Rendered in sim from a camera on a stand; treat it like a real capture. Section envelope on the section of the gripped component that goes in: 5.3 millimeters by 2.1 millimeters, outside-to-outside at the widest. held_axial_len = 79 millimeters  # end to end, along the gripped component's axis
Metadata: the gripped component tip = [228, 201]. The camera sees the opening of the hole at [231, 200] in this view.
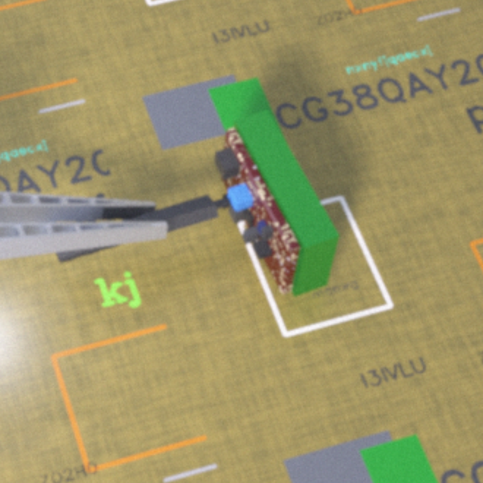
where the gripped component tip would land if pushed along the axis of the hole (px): [230, 200]
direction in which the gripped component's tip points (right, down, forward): [0.95, -0.29, 0.11]
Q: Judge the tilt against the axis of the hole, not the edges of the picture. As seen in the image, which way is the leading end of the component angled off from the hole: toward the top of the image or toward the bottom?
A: bottom
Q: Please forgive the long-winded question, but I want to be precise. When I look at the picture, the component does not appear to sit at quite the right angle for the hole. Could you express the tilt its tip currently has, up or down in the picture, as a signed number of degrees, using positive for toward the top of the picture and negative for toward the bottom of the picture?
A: -2°
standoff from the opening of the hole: 1 mm
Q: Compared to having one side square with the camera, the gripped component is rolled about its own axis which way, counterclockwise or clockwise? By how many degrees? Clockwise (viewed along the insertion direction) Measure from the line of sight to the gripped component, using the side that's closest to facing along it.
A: Unclear from this view: somewhere between 35 degrees clockwise and 22 degrees counterclockwise. I'd look again from closer, or from another side.
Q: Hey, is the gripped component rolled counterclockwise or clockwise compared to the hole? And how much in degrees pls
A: Can't tell exactly from this view: somewhere between 7 degrees counterclockwise and 64 degrees counterclockwise. I'd look again from closer, or from another side.
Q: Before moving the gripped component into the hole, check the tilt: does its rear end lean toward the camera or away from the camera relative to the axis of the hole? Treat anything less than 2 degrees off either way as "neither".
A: away
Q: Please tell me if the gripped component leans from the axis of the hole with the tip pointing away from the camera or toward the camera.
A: toward
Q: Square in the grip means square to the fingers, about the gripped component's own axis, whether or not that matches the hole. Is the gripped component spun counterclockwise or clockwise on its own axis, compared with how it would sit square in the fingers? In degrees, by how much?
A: Hard to tell from this view: probably between 24 degrees clockwise and 33 degrees counterclockwise. I'd look again from closer, or from another side.
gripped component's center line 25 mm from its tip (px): [174, 217]
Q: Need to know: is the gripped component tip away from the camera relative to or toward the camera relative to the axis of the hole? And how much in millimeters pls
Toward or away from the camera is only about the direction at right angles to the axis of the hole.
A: Can't tell exactly from this view: probably between 6 mm toward and 5 mm away. A closer look or another angle would help.
